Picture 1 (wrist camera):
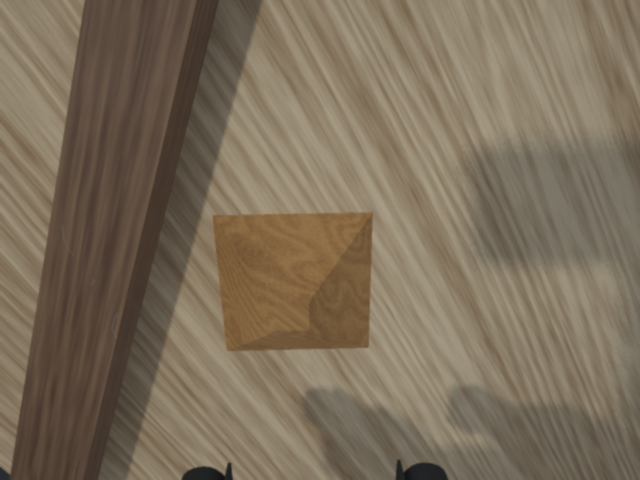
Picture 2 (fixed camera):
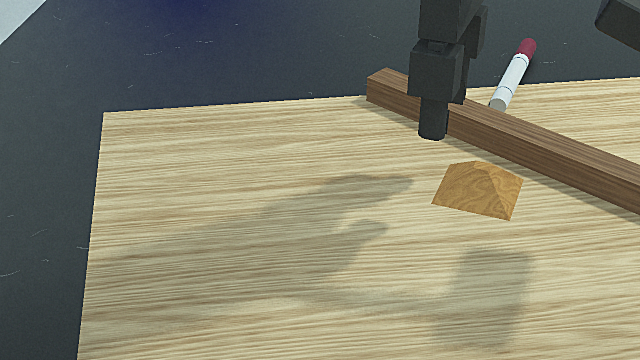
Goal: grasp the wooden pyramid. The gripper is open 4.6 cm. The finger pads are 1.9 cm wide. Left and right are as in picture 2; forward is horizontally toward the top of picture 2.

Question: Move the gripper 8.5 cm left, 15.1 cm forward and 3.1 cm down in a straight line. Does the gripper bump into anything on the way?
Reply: No.
